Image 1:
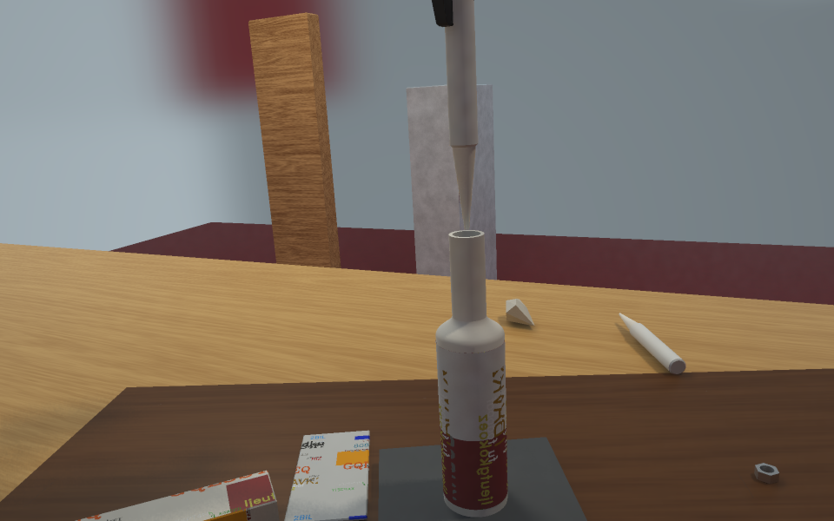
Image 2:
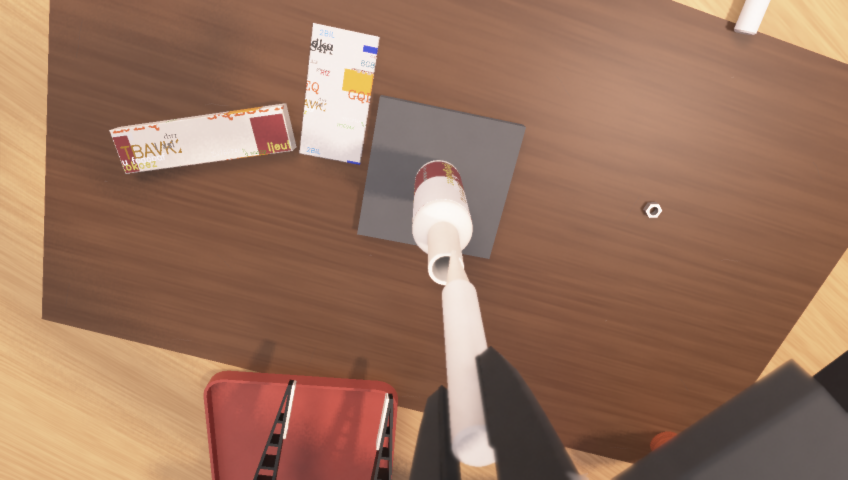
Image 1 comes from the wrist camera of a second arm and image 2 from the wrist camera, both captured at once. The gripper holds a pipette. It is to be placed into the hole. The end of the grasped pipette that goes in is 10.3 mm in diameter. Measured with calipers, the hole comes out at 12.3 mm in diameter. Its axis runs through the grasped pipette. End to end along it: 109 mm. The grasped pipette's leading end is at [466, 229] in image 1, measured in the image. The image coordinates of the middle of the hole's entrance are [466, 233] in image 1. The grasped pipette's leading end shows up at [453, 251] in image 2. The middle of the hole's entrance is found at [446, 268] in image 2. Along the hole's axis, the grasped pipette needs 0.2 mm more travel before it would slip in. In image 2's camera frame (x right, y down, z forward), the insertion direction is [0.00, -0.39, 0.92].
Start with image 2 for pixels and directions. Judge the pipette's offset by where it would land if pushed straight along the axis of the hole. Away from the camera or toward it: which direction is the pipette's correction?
Away from the camera.
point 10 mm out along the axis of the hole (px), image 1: [465, 211]
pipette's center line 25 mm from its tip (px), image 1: [464, 173]
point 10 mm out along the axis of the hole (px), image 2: [447, 279]
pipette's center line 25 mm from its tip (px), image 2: [457, 278]
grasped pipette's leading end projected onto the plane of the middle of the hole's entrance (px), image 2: [453, 251]
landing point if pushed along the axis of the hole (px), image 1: [466, 229]

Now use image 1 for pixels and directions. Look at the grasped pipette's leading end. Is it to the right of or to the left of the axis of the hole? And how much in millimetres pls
0.2 mm right

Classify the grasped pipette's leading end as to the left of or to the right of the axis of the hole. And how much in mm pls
0.2 mm right

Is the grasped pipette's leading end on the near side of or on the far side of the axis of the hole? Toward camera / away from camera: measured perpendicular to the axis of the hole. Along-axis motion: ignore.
far side

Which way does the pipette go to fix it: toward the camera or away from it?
Toward the camera, 8.6 mm.
